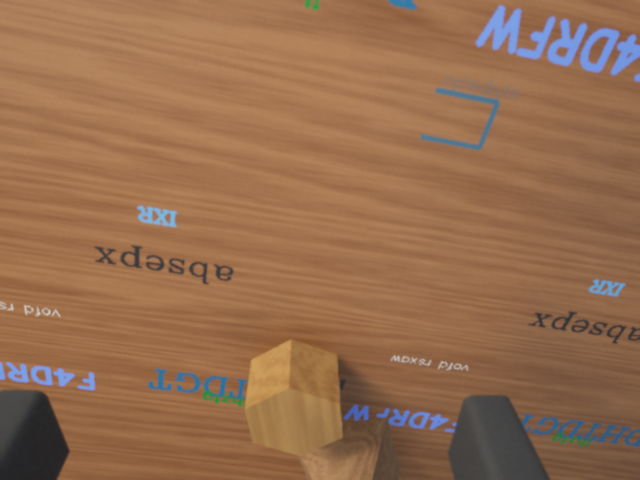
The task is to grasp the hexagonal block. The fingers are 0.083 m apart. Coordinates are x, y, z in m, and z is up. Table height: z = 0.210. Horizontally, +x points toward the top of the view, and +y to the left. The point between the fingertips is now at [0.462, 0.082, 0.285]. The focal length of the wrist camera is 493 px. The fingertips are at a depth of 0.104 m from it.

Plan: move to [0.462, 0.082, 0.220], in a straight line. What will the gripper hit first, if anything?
Nothing

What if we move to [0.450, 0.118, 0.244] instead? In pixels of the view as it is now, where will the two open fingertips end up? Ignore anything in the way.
[6, 329] and [291, 334]

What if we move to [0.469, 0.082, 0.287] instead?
[44, 406] and [462, 411]

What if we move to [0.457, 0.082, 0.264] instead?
[100, 363] and [432, 368]
